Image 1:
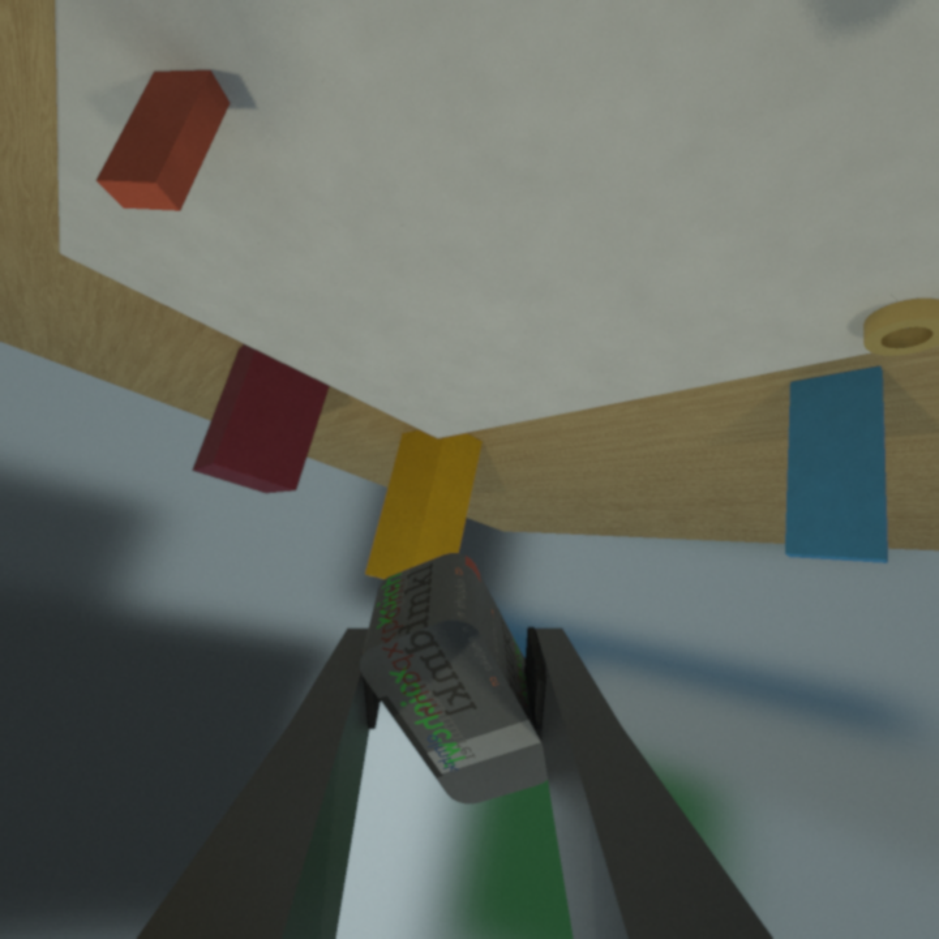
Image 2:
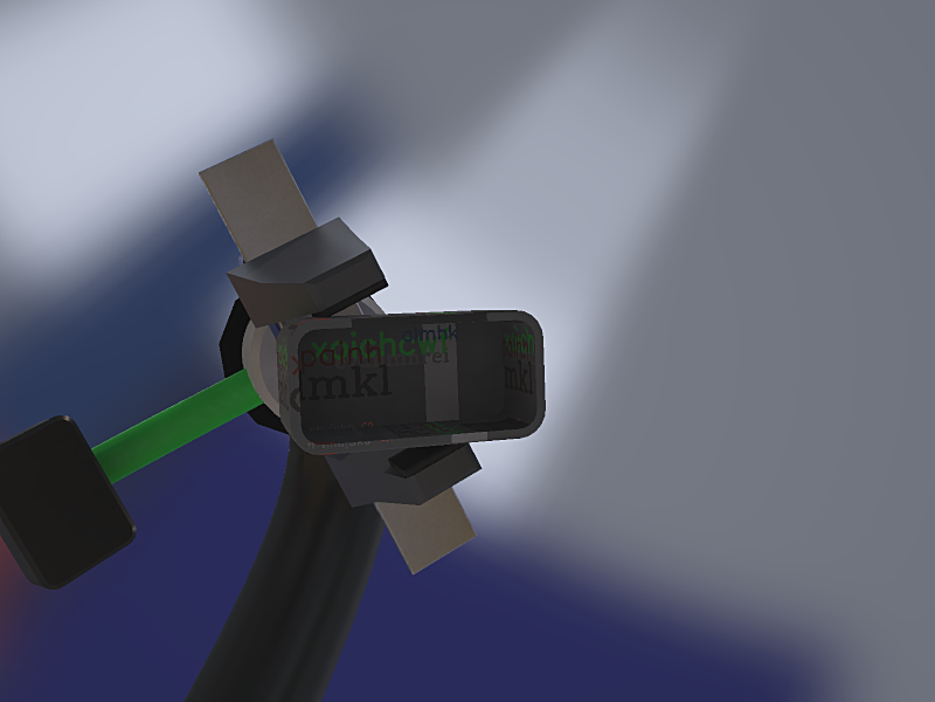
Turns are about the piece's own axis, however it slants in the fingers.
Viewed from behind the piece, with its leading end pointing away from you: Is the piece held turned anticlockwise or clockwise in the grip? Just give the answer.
anticlockwise

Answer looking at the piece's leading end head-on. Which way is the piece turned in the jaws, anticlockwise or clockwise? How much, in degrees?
25° clockwise

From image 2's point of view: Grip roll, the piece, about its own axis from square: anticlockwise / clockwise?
clockwise

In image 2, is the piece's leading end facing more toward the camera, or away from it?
toward

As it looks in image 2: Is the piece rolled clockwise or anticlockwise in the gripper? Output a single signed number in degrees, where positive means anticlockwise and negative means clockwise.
-25
